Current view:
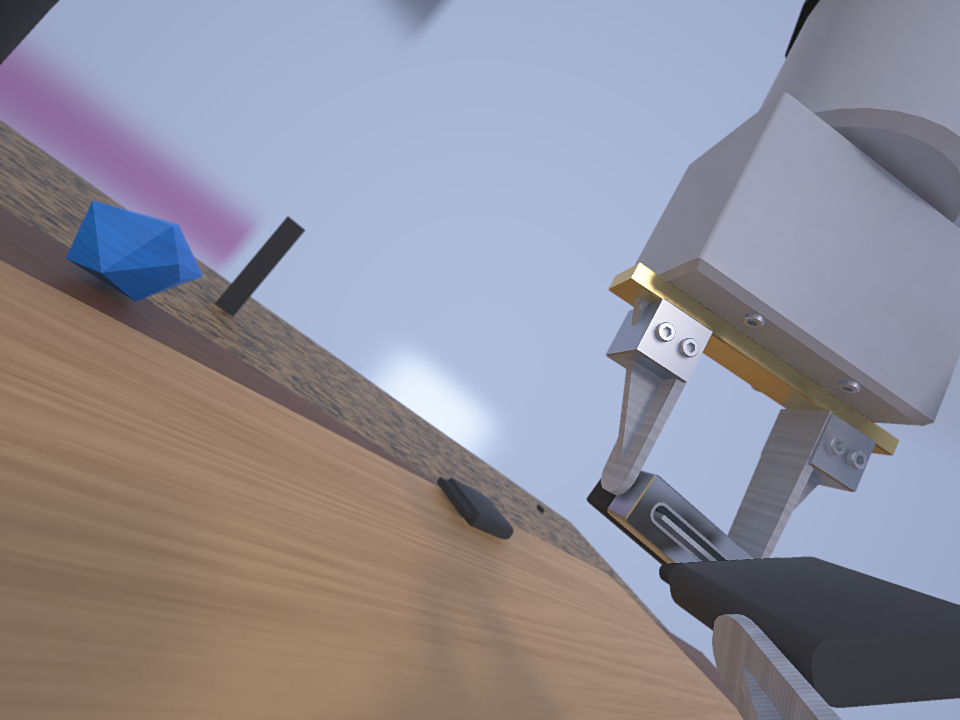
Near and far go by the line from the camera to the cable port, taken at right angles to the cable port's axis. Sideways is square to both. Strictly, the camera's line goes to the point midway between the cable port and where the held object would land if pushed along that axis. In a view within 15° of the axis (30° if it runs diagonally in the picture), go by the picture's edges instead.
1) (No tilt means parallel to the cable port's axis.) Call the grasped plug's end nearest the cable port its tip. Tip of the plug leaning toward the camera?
No
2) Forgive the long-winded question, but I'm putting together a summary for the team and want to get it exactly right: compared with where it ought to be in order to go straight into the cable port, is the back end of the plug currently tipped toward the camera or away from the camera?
Toward
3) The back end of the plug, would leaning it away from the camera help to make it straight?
Yes
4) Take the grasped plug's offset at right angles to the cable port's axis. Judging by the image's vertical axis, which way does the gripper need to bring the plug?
Up
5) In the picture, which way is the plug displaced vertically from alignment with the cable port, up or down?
Down
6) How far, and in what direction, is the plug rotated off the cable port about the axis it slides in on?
40.7 degrees counterclockwise
